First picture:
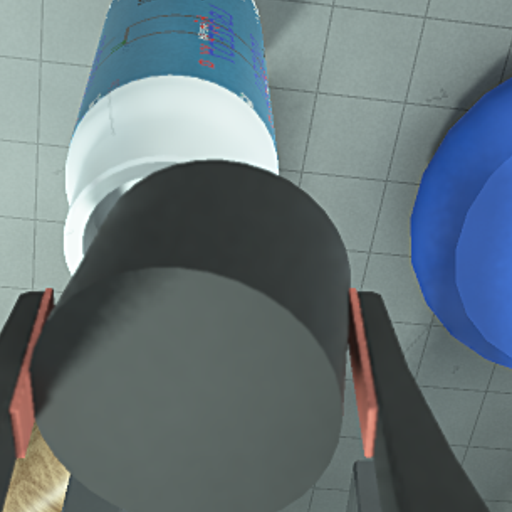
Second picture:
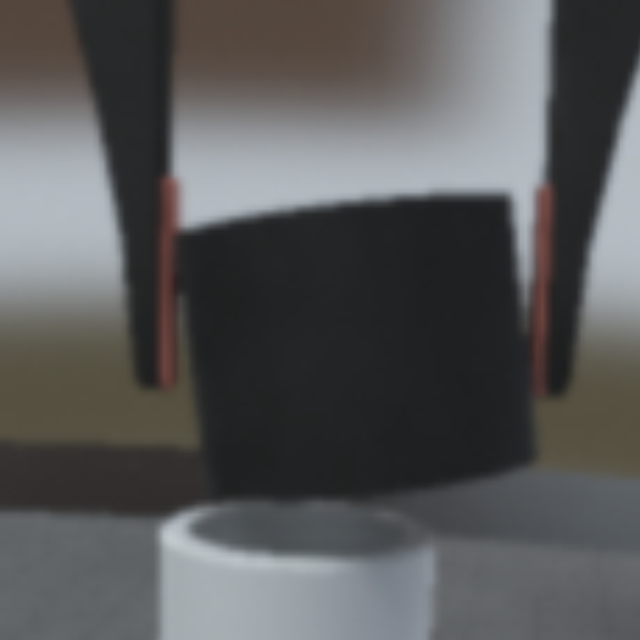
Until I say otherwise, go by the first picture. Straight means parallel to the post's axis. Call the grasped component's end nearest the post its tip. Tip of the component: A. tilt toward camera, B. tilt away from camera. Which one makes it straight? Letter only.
A
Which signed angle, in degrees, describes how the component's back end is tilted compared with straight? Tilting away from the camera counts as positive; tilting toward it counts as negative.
-4°
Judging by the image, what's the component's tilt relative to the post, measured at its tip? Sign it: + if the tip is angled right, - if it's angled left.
10°
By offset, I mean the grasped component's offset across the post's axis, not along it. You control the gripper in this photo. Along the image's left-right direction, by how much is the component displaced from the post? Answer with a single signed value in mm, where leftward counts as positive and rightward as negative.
-7.4 mm
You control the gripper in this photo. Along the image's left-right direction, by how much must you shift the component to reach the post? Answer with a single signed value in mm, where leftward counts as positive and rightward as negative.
+7.4 mm
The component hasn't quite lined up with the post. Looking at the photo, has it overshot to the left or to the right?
It has overshot to the right.
